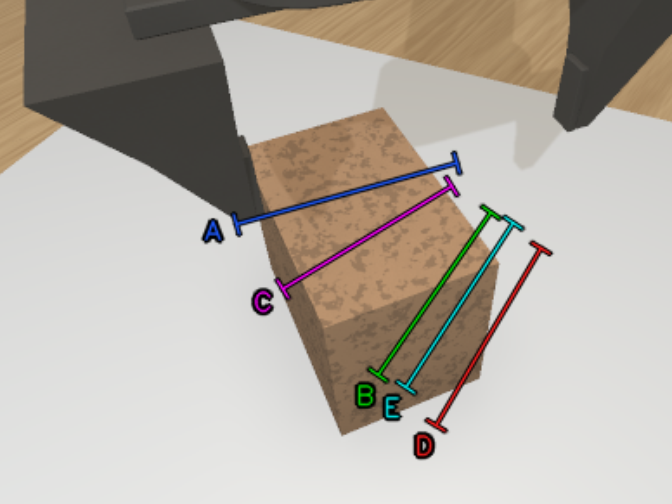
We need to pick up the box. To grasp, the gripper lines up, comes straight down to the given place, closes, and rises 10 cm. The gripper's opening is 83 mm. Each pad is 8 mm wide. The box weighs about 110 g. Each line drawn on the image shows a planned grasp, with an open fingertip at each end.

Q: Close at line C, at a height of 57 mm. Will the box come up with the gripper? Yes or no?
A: Yes
